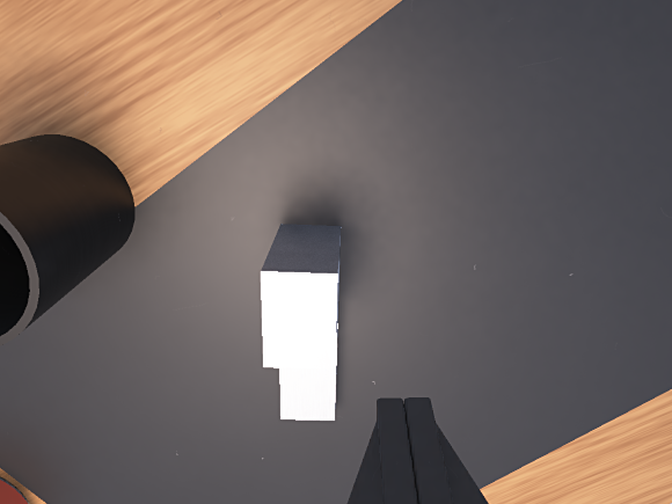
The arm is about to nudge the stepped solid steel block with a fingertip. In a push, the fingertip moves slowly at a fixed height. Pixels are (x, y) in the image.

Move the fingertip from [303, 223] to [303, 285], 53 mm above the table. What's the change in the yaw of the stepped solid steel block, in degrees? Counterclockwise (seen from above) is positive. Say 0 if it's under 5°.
0

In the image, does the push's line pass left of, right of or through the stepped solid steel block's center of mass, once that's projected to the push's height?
Through it

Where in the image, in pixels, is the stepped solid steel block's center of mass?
[306, 310]

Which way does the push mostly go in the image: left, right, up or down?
down
